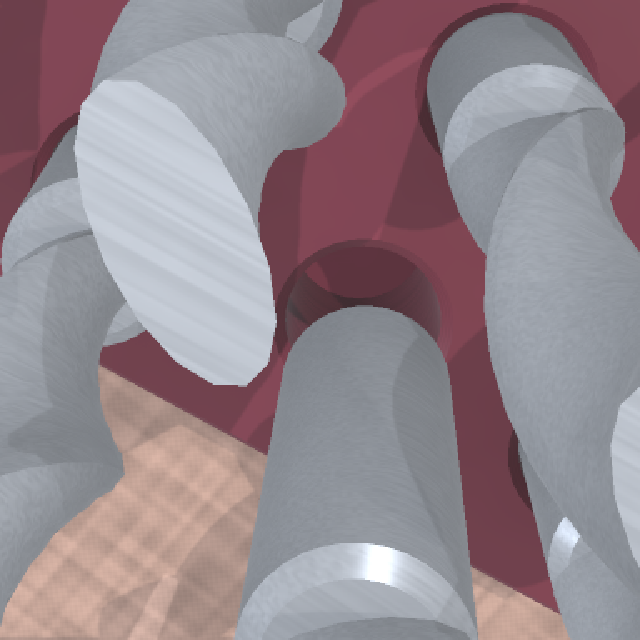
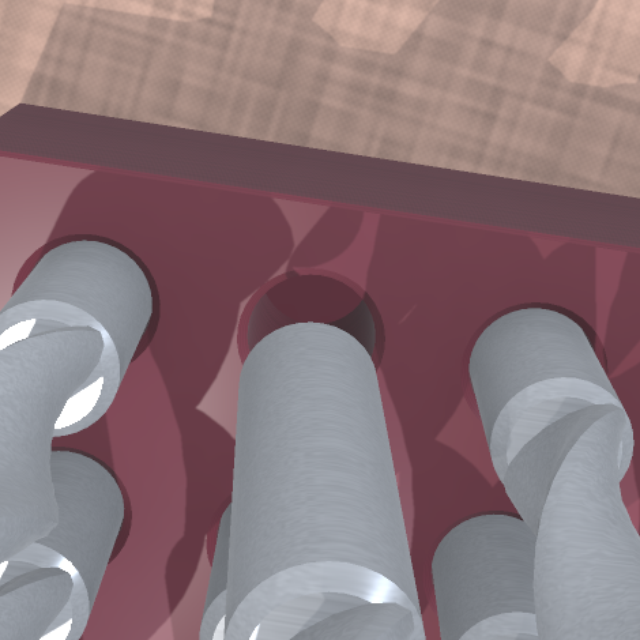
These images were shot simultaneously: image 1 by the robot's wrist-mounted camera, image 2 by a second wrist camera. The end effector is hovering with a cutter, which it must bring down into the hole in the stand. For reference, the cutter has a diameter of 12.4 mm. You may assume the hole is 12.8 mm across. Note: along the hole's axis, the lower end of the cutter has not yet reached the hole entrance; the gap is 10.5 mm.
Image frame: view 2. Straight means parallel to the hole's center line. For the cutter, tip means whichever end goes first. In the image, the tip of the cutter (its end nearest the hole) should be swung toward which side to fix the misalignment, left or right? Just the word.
right

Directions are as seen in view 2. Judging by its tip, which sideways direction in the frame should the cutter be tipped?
Right

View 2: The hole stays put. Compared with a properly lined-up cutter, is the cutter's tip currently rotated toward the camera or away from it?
The tip is rotated 3° toward the camera.
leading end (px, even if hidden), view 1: [365, 381]
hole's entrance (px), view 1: [363, 324]
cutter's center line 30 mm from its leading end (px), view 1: [358, 581]
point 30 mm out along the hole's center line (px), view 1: [372, 515]
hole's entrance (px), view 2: [311, 339]
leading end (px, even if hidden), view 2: [307, 380]
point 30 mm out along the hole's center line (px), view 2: [301, 482]
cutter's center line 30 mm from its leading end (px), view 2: [320, 575]
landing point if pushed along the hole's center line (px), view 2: [310, 339]
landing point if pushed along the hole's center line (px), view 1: [363, 325]
